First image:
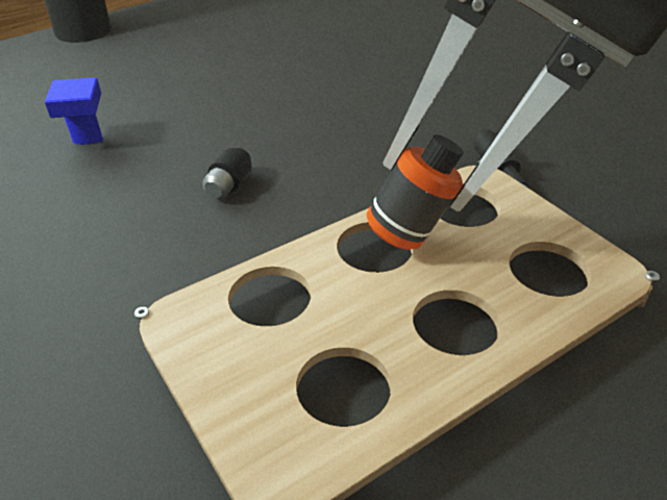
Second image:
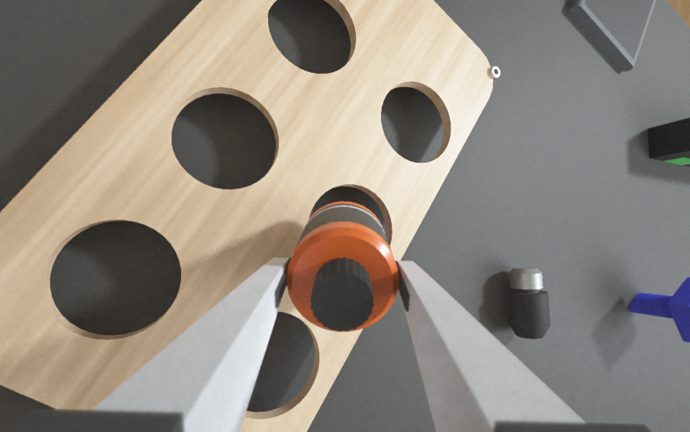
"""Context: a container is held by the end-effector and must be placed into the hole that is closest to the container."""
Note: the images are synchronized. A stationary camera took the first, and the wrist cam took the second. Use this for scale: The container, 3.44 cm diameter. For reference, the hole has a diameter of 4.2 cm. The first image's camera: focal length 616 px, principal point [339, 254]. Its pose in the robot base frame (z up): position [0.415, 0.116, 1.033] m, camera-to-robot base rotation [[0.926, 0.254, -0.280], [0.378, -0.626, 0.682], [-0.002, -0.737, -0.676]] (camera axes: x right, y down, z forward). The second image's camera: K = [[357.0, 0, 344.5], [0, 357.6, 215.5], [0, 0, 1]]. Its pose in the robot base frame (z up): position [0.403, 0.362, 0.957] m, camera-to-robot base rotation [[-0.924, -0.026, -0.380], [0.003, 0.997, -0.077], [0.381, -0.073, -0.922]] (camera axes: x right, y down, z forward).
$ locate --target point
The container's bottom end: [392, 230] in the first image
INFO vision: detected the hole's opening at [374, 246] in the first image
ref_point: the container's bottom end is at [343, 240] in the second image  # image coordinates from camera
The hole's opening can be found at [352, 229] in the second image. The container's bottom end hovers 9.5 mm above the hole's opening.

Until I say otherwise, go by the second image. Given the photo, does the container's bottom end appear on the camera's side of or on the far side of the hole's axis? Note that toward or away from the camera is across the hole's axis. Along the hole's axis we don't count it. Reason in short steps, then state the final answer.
The second image: leading end at [343, 240], hole at [352, 229]
The first image: leading end at [392, 230], hole at [374, 246]
Let g be the gap along the axis, d the offset away from the second image's camera, and s the offset downward in the second image
s ≈ 4.5 mm
In the second image it looks -3.9 mm out along the axis: 0.4 g + 0.92 d - 0.03 s = -3.9
In the first image it looks 8.6 mm out along the axis: 0.75 g + 0.17 d + 0.64 s = 8.6
Solving: g = 9.5 mm, d = -8.2 mm
Answer: Camera's side

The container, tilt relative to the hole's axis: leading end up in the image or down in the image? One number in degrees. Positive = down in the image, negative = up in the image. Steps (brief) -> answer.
Leading end at [343, 240]
50 mm back along its center line: [342, 292]
If it were straight, that would be at [408, 239]
The difference has a component of 49.2 px down in the image
At about 3.5 px/mm, that's 49.2 / 3.5 = 14.1 mm
Its rear end leans asin(14.1 / 50) = 16° that way, so its leading end points up in the image
Answer: -16

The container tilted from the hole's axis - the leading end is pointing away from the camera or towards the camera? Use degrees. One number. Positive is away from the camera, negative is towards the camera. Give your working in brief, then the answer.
Leading end at [343, 240]
50 mm back along its center line: [342, 292]
If it were straight, that would be at [408, 239]
The difference has a component of 59.9 px towards the camera
At about 3.1 px/mm, that's 59.9 / 3.1 = 19.3 mm
Its rear end leans asin(19.3 / 50) = 23° that way, so its leading end points away from the camera
Answer: +23

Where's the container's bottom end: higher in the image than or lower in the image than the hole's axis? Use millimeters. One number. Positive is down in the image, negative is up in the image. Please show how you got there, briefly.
Leading end at [343, 240], hole at [352, 229]
Gap along the axis ≈ 9.5 mm
Pushed straight in, it lands at [335, 240]
Its miss has a component of 10.0 px down in the image
Scale that way ≈ 2.23 px/mm
Offset = 10.0 / 2.23 = 4.5 mm
Answer: +4.5

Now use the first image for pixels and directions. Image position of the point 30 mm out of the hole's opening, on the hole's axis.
[376, 202]

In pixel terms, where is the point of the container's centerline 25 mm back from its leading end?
[416, 194]

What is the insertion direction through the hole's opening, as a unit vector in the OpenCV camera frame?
[0.00, 0.74, 0.68]

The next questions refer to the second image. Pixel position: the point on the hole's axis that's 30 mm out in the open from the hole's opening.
[383, 226]

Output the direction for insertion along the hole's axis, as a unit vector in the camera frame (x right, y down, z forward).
[-0.38, 0.07, 0.92]

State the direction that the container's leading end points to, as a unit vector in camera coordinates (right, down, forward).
[0.00, -0.23, 0.97]

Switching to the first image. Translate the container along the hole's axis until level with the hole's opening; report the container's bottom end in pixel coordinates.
[391, 244]
